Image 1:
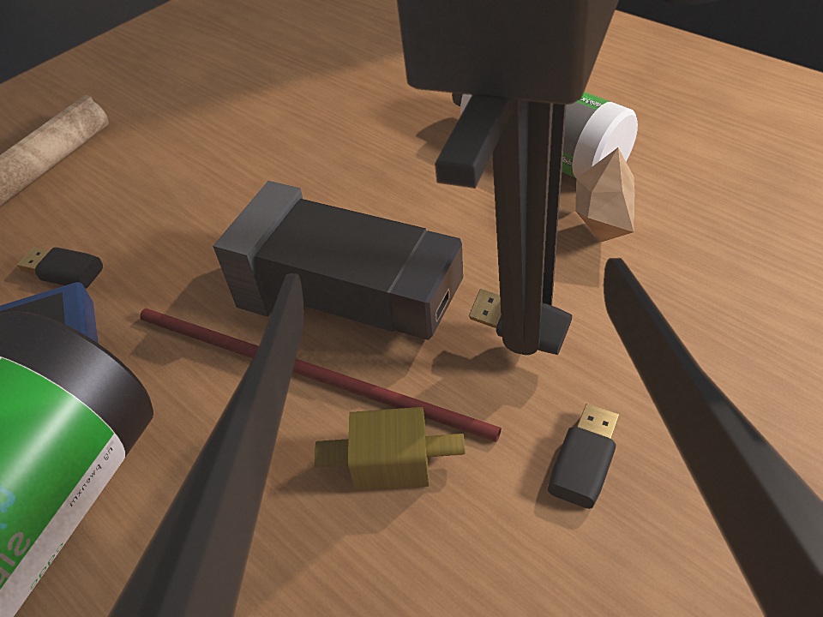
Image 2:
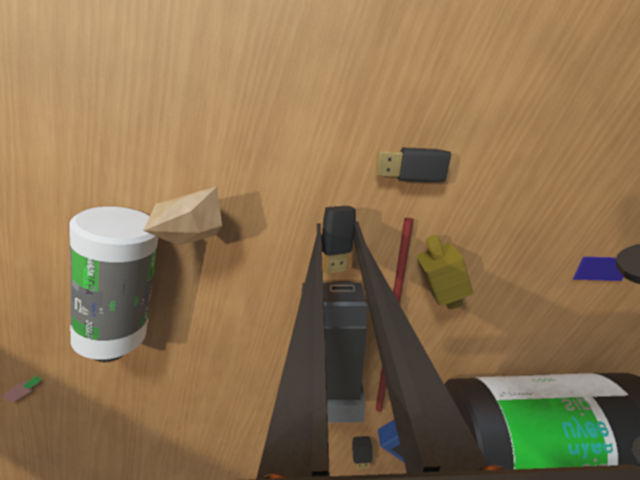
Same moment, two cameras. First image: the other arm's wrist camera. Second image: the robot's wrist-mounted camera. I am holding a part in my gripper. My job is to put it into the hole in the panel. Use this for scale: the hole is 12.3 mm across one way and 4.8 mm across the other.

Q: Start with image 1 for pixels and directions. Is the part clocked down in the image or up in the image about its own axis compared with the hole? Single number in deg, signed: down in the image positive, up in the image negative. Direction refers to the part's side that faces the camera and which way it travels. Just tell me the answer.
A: 24
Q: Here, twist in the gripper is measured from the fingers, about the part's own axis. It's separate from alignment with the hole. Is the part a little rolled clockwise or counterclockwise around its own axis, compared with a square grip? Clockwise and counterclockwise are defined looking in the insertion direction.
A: Counterclockwise
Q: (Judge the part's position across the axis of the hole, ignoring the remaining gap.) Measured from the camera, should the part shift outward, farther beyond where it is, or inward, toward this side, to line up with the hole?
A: Inward
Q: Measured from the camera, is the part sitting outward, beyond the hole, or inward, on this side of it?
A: Outward
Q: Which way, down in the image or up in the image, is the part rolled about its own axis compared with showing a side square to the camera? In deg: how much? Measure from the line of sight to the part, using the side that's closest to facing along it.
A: 15 degrees up
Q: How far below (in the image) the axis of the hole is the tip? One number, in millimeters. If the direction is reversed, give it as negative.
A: -3.8
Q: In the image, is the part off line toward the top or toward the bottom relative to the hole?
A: Toward the top
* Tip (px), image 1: (475, 303)
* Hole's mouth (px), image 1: (442, 305)
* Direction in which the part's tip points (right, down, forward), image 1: [-0.89, -0.32, 0.32]
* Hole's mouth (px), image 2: (342, 288)
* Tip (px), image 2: (334, 270)
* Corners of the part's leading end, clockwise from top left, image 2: (322, 270), (342, 267), (345, 271), (326, 274)
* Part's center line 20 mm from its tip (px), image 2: (337, 237)
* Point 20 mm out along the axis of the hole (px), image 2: (343, 257)
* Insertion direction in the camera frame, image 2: [-0.01, 0.90, 0.43]
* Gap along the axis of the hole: 11.5 mm
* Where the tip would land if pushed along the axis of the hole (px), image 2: (333, 288)
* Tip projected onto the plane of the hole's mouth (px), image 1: (447, 296)
